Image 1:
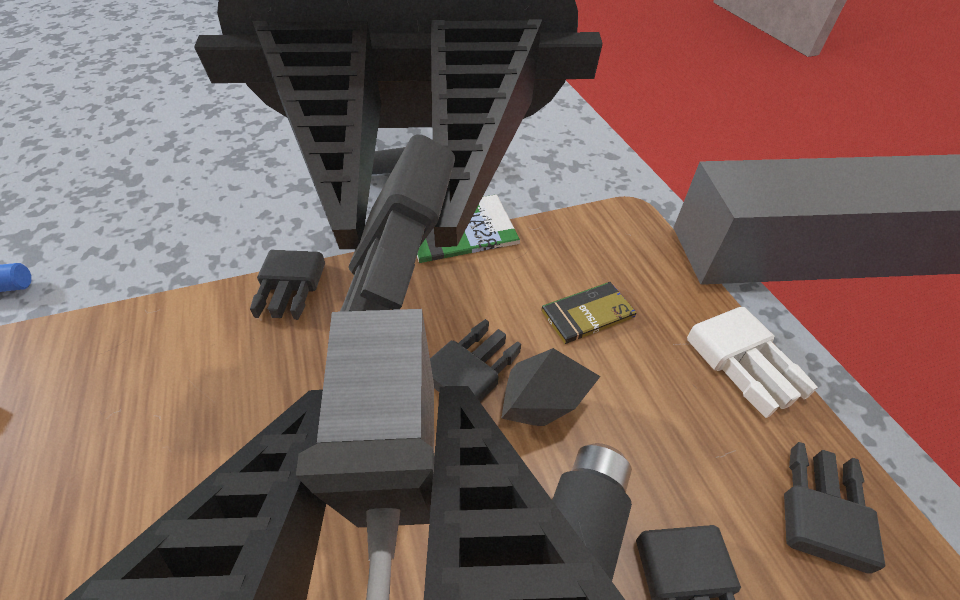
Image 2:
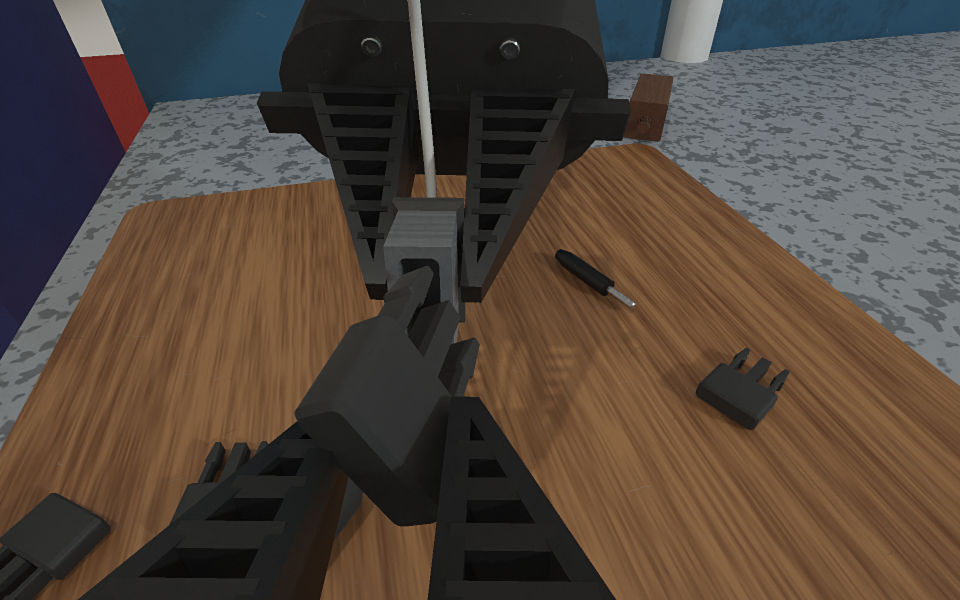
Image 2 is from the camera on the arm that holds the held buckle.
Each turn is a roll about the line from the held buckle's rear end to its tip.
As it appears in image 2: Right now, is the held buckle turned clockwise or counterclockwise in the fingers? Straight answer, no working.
Counterclockwise
